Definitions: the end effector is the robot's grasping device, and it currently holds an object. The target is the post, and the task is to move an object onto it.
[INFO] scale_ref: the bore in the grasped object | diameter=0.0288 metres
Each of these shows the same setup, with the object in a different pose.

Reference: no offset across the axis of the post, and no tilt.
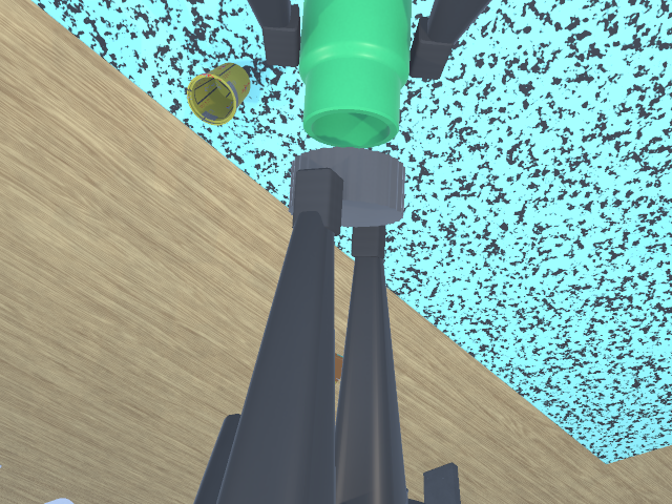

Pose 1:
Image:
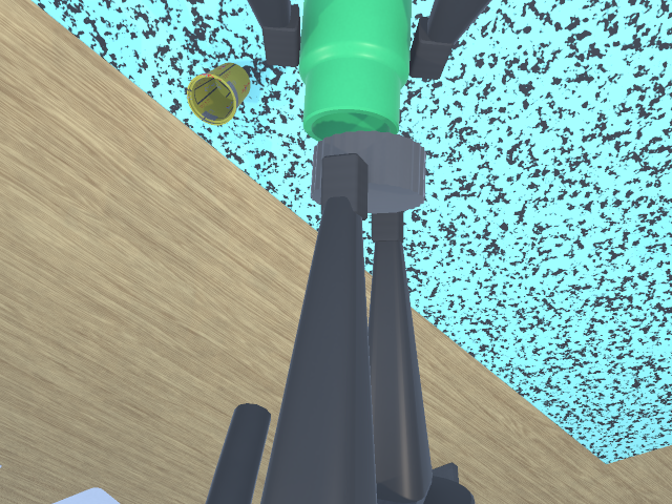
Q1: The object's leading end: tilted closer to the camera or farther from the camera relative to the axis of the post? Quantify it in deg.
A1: 0°
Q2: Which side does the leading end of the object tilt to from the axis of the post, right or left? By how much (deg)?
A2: 0°
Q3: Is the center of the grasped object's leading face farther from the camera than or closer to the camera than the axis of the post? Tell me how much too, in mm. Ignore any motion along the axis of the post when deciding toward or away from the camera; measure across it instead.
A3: 1 mm farther
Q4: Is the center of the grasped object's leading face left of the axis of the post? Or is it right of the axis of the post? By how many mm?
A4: 6 mm right

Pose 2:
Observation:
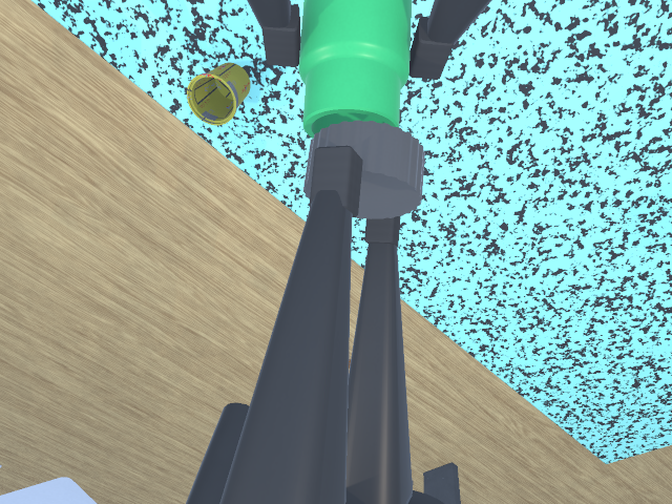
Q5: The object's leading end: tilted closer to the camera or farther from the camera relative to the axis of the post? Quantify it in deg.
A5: 8° farther
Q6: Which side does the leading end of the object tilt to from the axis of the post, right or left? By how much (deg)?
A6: 3° right
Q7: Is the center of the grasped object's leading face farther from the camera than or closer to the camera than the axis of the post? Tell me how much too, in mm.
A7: 2 mm closer
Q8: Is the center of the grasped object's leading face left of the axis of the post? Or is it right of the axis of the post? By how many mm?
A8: 5 mm right

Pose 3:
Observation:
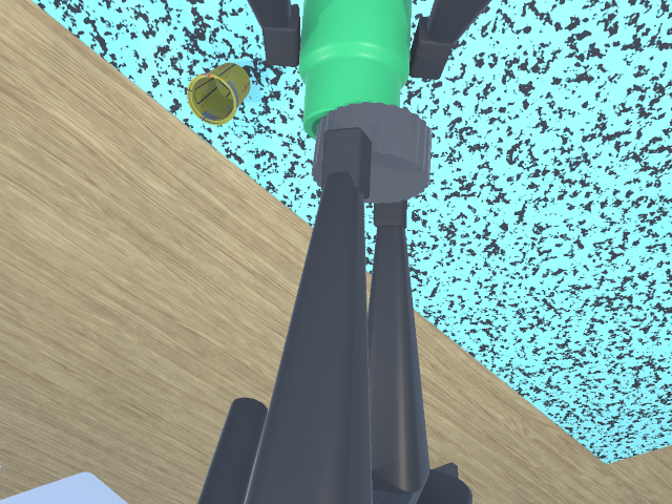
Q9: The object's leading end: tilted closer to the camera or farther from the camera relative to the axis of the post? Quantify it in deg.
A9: 8° farther
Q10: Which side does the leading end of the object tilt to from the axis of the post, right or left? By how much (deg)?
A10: 2° right
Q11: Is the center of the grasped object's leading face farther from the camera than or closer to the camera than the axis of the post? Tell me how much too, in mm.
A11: 2 mm closer
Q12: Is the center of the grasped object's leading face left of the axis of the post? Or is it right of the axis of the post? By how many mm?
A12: 7 mm right

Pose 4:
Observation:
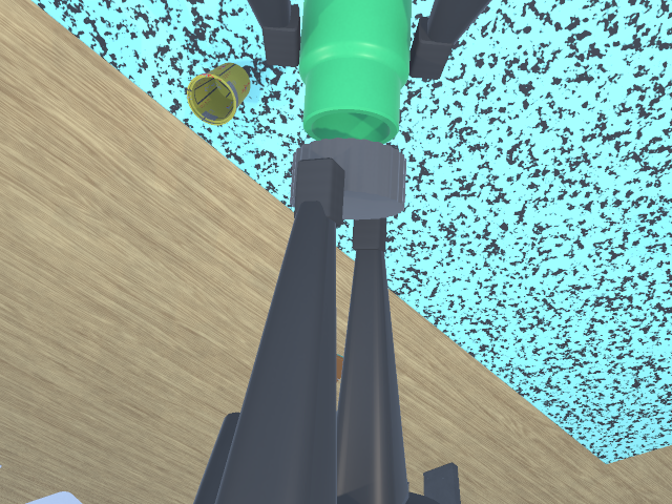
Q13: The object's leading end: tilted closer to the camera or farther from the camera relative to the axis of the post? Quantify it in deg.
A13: 0°
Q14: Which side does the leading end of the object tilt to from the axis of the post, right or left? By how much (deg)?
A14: 0°
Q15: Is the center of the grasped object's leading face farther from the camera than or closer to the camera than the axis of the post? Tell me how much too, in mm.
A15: 0 mm
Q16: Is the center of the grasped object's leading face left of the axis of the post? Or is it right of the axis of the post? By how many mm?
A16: 0 mm

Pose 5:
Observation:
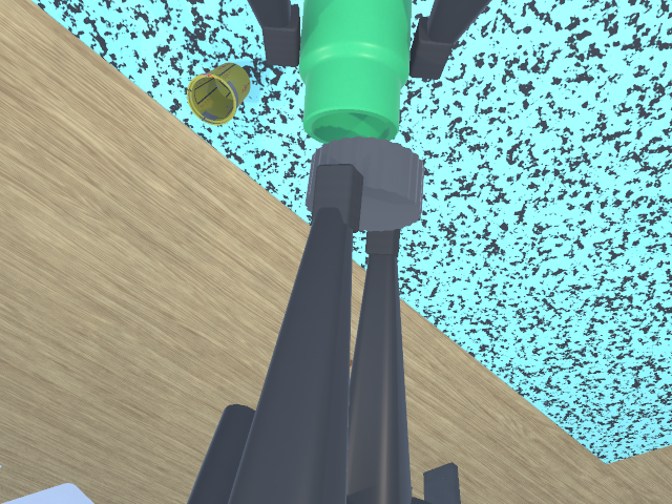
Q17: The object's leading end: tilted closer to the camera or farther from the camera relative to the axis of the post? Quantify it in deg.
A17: 8° farther
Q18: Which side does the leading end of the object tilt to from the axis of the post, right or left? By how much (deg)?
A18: 3° right
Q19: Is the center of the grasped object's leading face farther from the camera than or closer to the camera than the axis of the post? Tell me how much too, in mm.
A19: 0 mm
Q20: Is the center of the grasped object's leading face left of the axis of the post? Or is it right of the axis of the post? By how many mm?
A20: 5 mm right

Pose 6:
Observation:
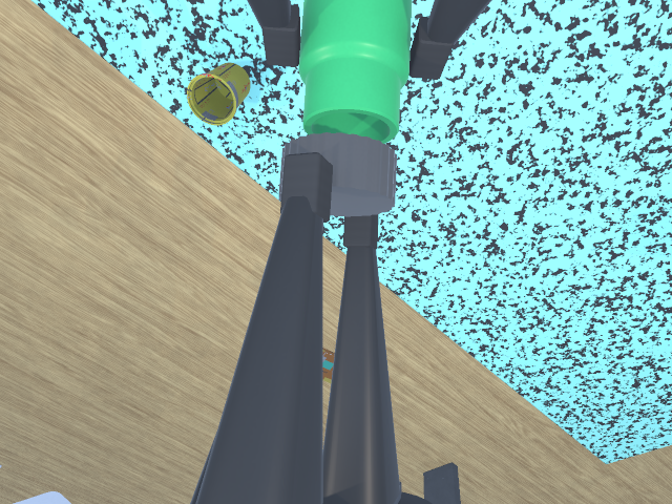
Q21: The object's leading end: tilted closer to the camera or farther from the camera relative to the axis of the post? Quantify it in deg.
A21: 0°
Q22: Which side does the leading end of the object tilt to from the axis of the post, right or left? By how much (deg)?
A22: 0°
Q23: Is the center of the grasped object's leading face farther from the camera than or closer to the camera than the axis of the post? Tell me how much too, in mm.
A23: 2 mm closer
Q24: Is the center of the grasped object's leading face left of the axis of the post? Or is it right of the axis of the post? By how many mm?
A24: 3 mm left

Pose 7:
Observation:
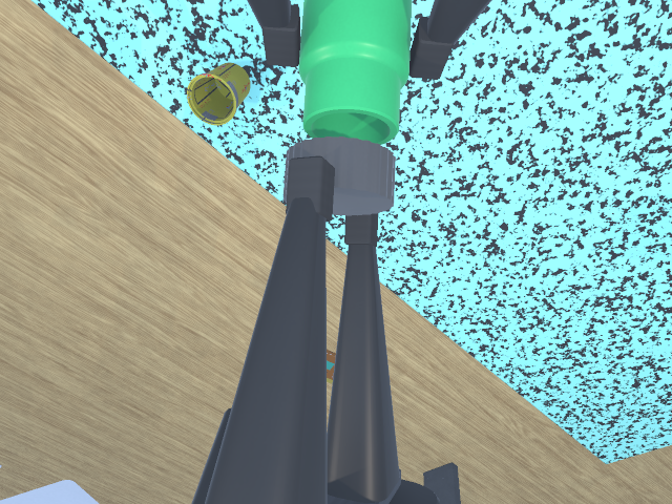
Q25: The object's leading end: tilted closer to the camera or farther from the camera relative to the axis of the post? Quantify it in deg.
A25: 0°
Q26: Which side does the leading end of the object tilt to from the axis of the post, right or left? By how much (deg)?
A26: 0°
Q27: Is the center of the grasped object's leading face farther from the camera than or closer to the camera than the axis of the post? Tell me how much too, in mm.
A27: 4 mm farther
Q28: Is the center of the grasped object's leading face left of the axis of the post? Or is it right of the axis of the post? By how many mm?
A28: 2 mm left
